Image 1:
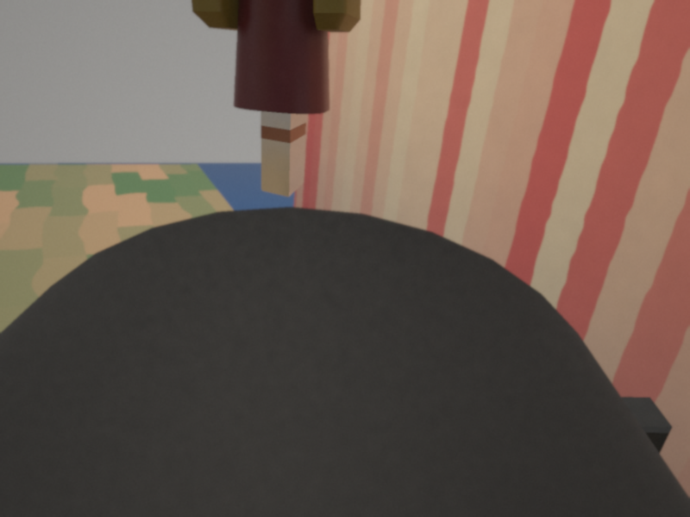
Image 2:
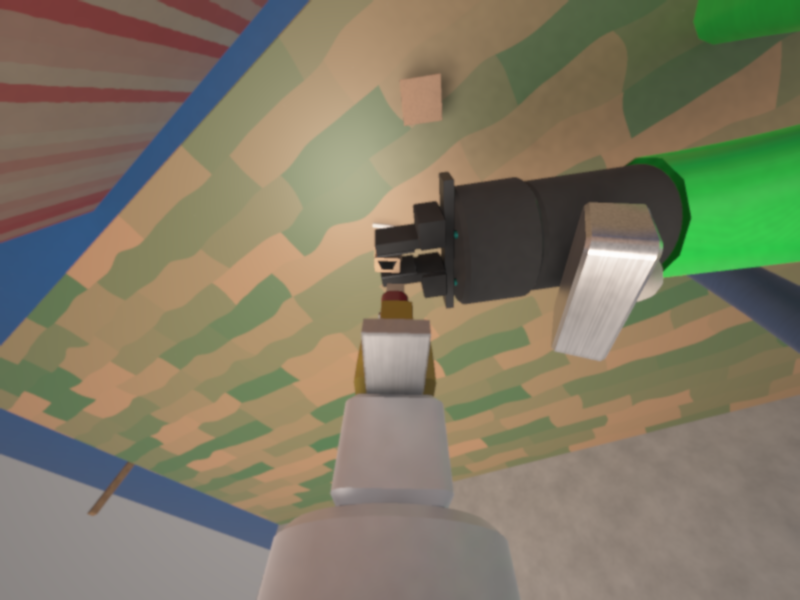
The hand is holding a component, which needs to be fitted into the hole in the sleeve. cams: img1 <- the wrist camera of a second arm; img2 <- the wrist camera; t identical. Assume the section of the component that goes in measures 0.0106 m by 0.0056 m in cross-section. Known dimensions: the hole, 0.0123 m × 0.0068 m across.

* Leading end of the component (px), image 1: [281, 188]
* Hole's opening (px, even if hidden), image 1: [325, 248]
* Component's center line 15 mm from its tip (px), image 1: [283, 101]
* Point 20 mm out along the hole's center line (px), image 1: [325, 149]
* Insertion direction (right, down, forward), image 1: [-0.02, 0.92, 0.39]
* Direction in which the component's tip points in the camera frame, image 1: [-0.07, 0.92, 0.40]
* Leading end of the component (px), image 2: [395, 287]
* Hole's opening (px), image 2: [387, 265]
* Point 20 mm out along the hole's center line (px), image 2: [385, 284]
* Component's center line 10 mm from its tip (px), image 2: [395, 297]
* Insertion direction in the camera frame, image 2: [0.02, -0.64, 0.77]
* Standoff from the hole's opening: 13.6 mm
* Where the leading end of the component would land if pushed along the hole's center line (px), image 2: [396, 274]
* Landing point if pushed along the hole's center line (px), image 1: [284, 257]

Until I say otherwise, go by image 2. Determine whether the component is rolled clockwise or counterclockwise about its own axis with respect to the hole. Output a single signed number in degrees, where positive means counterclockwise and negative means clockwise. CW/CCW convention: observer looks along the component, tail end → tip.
0.0

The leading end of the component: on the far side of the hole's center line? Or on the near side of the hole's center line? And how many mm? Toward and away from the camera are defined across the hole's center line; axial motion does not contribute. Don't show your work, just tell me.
6.5 mm to the far side

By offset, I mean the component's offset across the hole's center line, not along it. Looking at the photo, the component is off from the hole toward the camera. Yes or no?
No

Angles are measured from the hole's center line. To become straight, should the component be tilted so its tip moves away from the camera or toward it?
It should be tilted so its tip moves toward the camera.

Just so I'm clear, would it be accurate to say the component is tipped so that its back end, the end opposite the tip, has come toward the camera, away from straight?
Yes
